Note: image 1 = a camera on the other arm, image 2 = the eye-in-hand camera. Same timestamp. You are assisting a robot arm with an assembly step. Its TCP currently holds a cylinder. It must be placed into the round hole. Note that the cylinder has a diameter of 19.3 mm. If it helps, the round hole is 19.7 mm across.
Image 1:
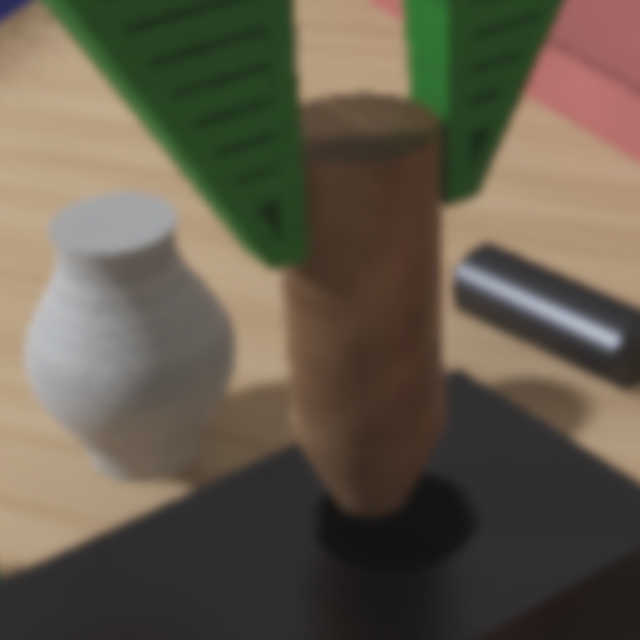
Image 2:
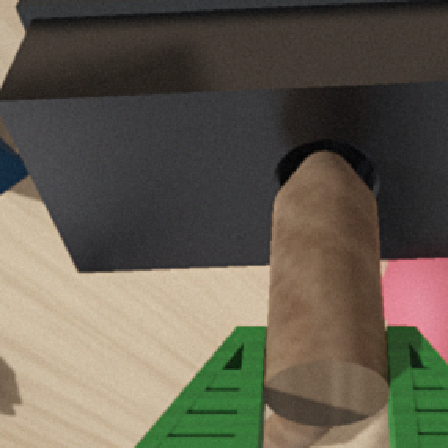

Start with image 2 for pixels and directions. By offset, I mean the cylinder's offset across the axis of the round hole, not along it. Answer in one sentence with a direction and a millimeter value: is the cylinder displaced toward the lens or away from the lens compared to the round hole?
It is displaced 5 mm toward the lens.

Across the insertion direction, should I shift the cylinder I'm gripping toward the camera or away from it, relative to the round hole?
I should shift it away from the camera.

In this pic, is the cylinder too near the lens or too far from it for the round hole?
Too near
